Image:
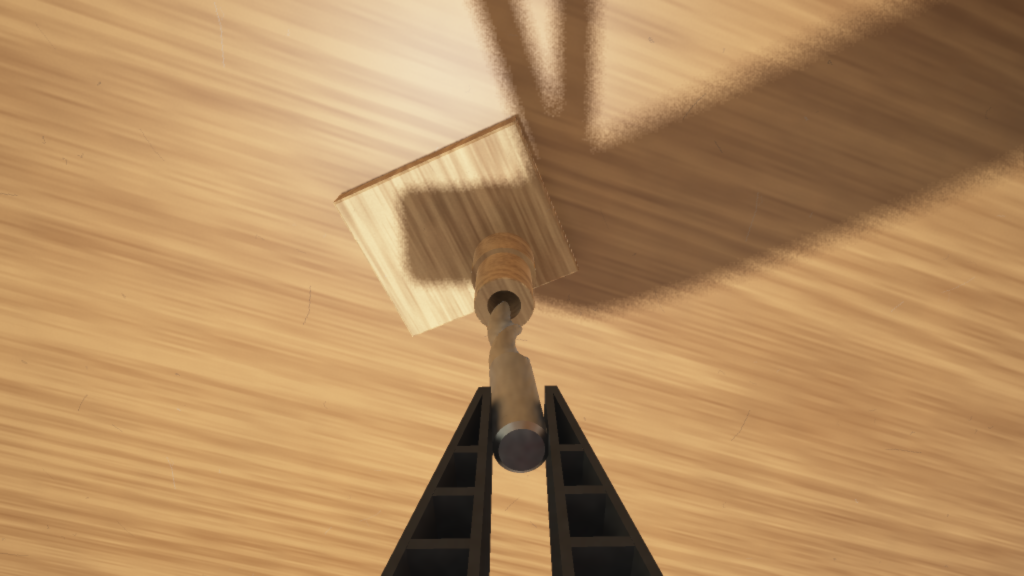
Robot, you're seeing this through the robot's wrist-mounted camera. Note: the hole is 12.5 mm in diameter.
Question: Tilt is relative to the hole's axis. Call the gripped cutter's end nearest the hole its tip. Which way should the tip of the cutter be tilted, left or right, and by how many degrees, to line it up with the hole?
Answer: Right, 2 degrees

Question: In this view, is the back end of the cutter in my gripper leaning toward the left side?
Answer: No

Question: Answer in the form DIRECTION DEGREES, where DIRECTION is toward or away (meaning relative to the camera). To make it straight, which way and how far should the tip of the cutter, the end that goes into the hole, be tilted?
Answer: toward 12

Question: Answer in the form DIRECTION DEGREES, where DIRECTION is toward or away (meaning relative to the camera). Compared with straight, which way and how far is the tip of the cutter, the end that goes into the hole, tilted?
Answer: away 12

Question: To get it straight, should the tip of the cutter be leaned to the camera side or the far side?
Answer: Lean it 12° to the camera side.

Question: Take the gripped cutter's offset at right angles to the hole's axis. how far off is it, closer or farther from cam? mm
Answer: farther, 2 mm

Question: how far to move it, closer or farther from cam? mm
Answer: closer, 2 mm

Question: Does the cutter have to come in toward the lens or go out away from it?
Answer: in
